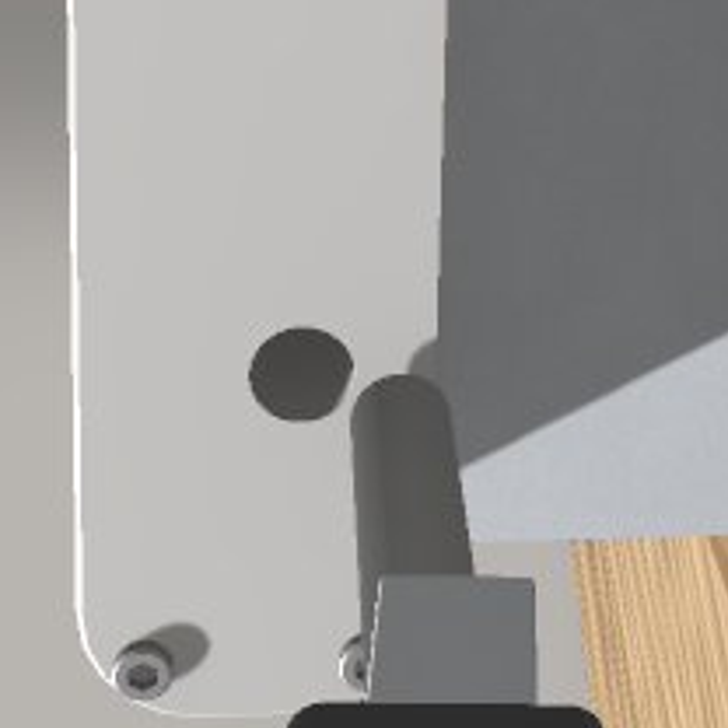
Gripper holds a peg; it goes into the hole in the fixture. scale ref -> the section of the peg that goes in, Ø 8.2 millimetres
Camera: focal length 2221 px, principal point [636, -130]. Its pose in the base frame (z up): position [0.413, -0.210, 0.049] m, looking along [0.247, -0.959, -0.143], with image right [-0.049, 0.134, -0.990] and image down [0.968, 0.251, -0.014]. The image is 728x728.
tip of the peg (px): [400, 420]
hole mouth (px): [301, 375]
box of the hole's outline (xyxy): [249, 327, 354, 422]
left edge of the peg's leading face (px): [350, 423]
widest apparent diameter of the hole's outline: 106 px
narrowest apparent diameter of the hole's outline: 94 px
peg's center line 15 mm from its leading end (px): [410, 512]
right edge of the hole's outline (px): [354, 372]
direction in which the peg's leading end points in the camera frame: [-0.15, -0.22, 0.96]
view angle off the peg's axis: 26.7°
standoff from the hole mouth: 2.0 mm
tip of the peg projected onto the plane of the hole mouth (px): [399, 408]
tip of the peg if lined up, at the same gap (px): [301, 387]

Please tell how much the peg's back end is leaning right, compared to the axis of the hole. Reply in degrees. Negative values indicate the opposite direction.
0.8

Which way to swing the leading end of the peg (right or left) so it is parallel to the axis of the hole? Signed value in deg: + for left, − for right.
-0.8

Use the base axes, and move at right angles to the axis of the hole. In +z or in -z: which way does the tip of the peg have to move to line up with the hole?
+z

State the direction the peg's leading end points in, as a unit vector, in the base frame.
[0.03, -1.00, 0.01]

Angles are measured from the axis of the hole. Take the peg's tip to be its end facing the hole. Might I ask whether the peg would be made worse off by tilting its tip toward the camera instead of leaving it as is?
No

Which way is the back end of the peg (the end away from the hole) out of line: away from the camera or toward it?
Toward it

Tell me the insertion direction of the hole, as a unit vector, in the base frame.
[0.00, -1.00, 0.00]

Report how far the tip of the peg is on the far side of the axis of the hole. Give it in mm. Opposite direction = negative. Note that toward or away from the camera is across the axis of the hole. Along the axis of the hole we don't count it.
3.4

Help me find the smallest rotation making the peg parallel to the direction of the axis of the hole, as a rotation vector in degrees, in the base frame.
[1, 0, -2]
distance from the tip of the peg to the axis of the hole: 8.6 mm
